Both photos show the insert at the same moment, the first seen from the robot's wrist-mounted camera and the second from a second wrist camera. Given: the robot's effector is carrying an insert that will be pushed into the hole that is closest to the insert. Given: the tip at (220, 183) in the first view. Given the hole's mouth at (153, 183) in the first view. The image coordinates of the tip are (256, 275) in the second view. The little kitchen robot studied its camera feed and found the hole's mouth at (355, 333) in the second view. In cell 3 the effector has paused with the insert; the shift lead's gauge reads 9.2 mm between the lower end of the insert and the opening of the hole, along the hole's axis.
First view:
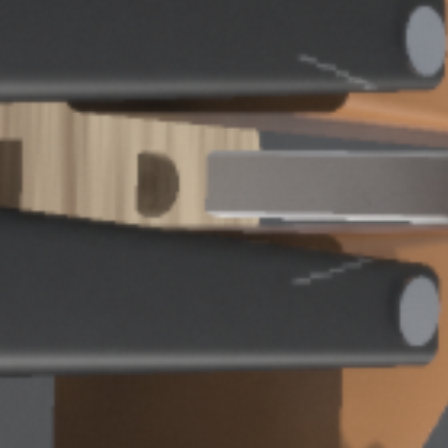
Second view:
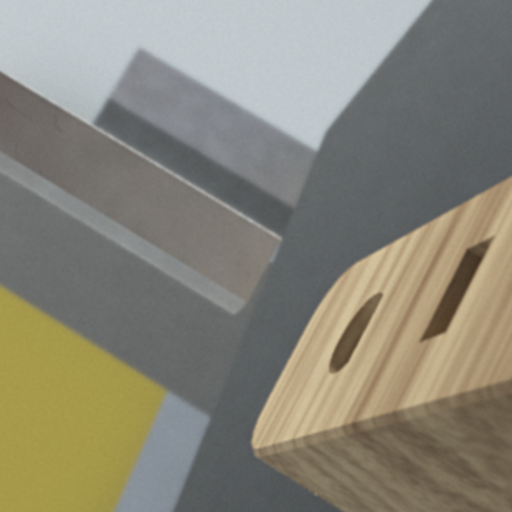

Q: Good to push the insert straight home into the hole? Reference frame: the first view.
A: Yes. It's lined up and straight, so guide it straight in.

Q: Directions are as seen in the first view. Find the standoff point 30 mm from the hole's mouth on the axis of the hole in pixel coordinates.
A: (376, 187)

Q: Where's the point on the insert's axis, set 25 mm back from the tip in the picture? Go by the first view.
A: (410, 186)

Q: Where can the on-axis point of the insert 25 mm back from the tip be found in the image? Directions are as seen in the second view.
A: (3, 122)

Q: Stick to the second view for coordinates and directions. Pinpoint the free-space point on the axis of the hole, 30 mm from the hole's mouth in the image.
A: (46, 146)

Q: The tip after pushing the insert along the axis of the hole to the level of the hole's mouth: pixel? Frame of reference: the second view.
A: (354, 335)

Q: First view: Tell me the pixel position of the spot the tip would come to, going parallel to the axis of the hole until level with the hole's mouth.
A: (153, 182)
